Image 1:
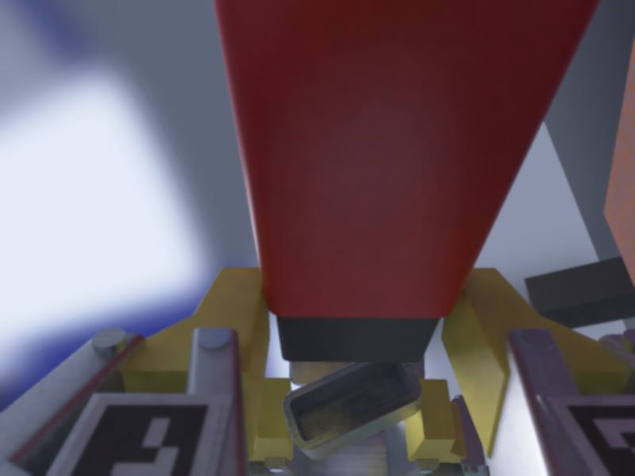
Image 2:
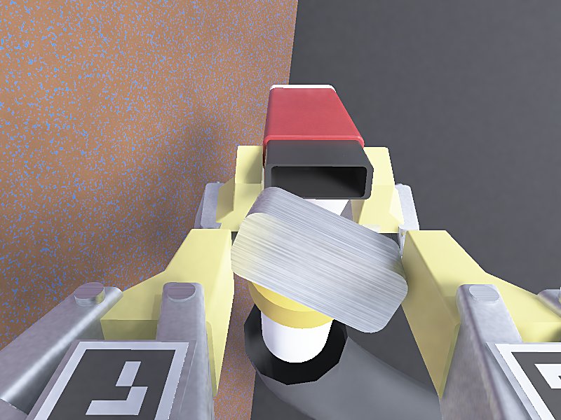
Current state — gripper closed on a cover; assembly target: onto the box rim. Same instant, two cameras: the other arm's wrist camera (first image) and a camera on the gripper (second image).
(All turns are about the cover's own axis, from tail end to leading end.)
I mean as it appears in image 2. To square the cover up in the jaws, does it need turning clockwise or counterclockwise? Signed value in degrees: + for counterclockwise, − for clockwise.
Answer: 22.5
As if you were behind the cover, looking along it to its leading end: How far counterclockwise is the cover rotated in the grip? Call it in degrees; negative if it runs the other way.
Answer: -22.5
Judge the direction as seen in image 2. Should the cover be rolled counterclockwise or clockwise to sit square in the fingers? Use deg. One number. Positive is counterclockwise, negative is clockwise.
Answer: 22.5
